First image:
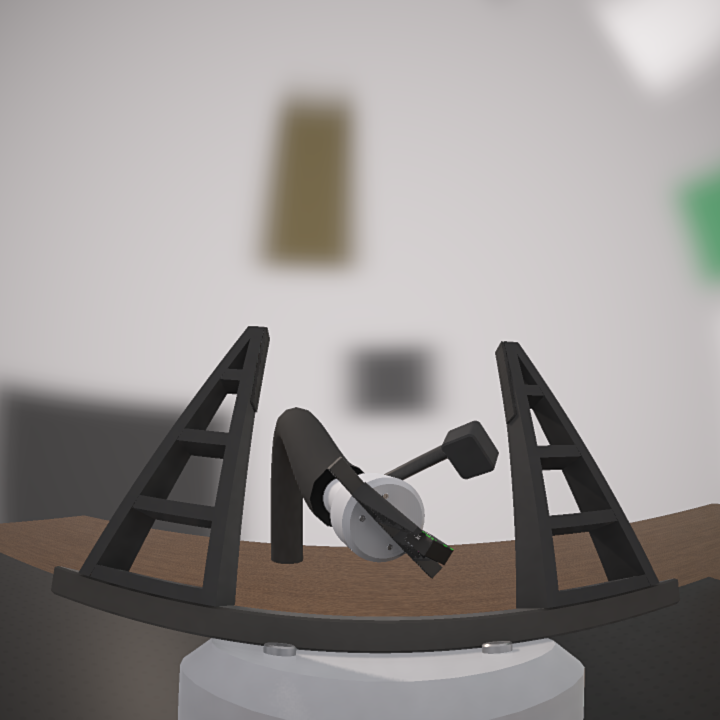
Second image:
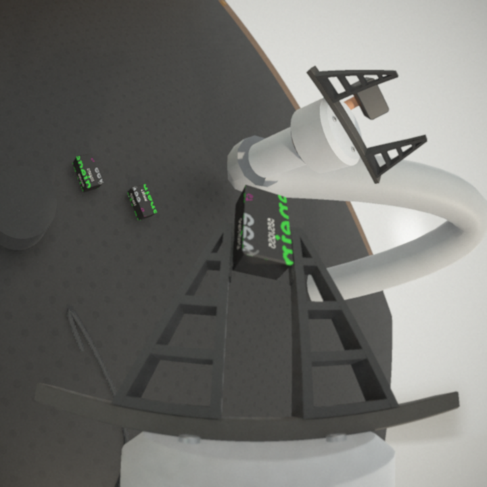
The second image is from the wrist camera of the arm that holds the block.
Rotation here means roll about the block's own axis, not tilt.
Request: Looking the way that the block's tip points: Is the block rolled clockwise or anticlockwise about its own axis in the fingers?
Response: clockwise
